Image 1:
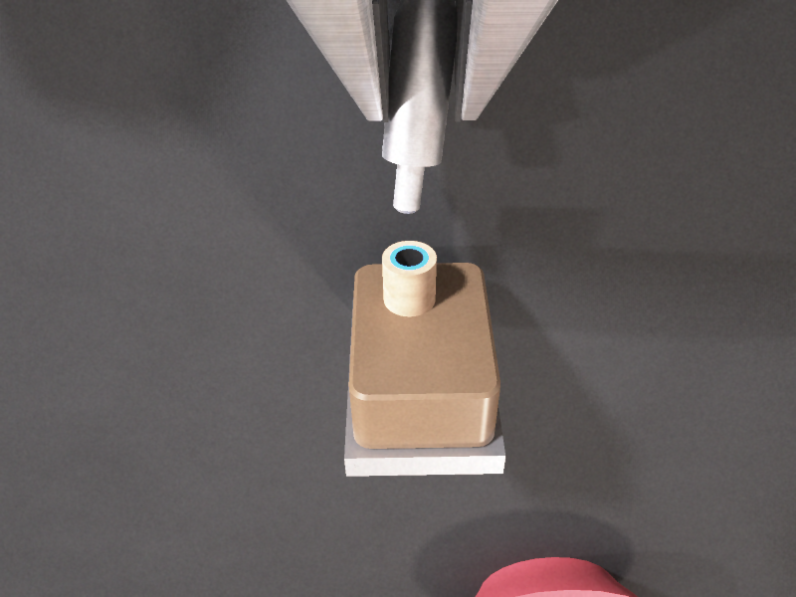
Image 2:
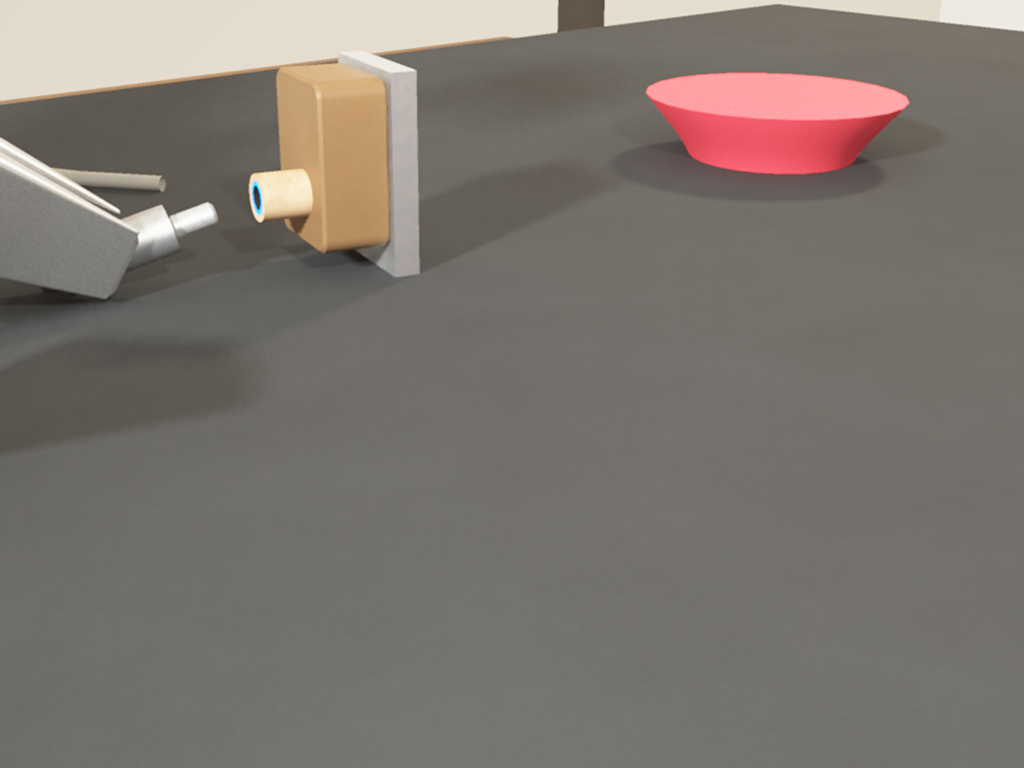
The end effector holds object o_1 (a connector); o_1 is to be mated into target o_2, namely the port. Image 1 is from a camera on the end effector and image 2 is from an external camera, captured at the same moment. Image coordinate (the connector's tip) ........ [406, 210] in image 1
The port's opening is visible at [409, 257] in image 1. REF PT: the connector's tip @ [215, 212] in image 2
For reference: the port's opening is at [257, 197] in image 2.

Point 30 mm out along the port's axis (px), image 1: [408, 131]
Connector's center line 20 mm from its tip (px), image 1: [416, 112]
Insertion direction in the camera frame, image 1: [0.02, 0.74, 0.68]
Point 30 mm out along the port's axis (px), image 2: [133, 211]
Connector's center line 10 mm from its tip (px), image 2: [175, 226]
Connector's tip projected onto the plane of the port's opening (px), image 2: [258, 207]
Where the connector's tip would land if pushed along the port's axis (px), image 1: [406, 251]

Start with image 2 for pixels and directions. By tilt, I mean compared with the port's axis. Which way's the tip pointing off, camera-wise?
Toward the camera.

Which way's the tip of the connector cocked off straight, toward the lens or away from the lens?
Toward

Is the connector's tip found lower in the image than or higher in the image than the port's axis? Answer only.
Lower

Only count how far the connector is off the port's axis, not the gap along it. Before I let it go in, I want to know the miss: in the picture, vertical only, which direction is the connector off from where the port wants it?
Down

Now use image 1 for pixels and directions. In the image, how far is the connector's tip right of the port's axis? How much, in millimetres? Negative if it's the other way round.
-0.6

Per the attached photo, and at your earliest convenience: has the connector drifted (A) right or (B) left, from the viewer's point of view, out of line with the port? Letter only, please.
B
